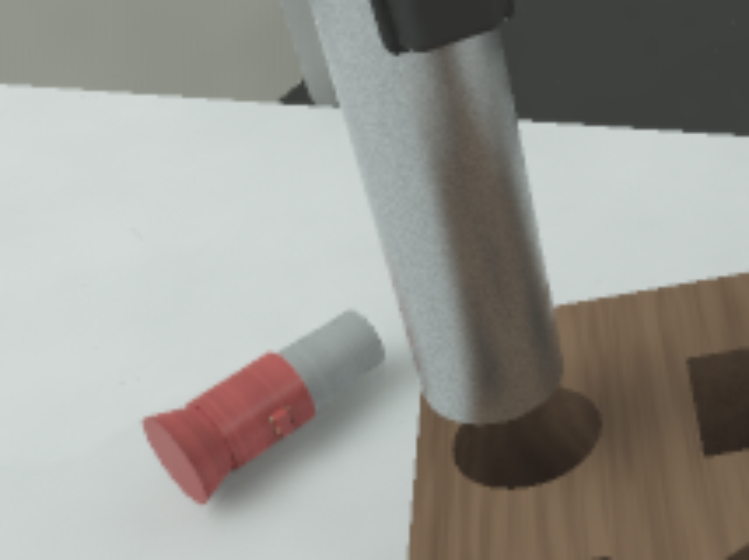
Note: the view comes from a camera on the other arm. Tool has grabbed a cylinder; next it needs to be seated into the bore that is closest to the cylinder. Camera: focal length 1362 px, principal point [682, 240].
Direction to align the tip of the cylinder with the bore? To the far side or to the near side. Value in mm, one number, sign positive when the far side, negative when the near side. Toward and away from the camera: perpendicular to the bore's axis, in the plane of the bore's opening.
1.3

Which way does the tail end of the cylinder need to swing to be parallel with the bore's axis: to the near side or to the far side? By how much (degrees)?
far side, 6°

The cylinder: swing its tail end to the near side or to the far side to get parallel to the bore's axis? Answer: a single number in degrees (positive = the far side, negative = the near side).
6
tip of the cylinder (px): [493, 371]
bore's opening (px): [526, 435]
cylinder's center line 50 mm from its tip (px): [445, 173]
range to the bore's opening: 29.4 cm
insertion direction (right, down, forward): [0.13, 0.82, 0.55]
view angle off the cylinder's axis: 47°
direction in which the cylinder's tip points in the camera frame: [0.09, 0.77, 0.63]

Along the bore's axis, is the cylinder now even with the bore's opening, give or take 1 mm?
no
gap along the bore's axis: 19.6 mm
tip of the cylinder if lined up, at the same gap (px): [507, 363]
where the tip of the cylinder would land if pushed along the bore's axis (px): [512, 443]
